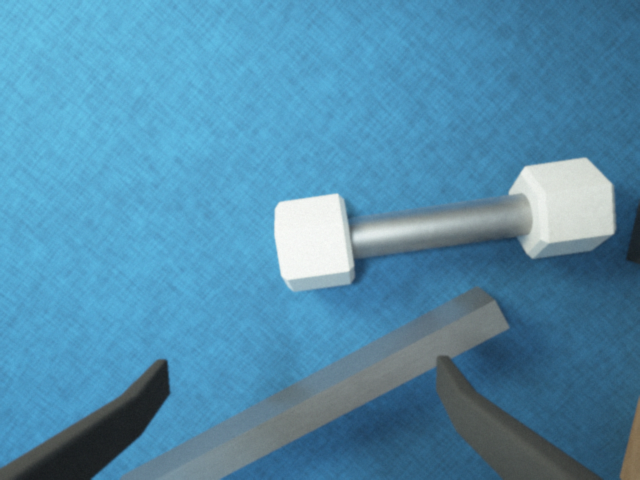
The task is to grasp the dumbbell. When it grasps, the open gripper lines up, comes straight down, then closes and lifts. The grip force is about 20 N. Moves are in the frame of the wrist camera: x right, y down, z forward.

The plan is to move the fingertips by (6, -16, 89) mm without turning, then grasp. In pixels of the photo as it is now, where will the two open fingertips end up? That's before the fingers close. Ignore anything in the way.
(234, 299) and (407, 296)

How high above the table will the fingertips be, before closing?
50 mm

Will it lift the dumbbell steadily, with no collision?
No.
